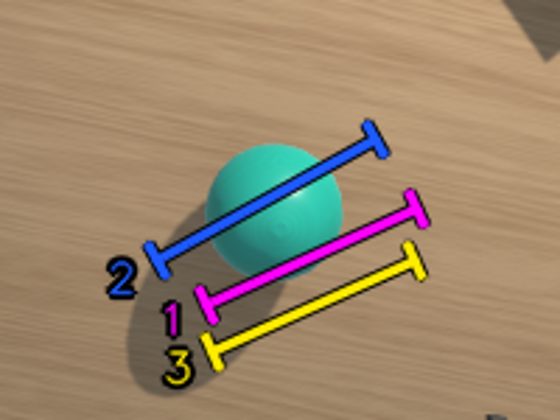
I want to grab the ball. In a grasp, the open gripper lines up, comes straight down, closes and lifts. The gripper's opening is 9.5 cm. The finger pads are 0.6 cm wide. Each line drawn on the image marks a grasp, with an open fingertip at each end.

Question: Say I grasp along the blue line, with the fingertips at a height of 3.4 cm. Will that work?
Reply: Yes.
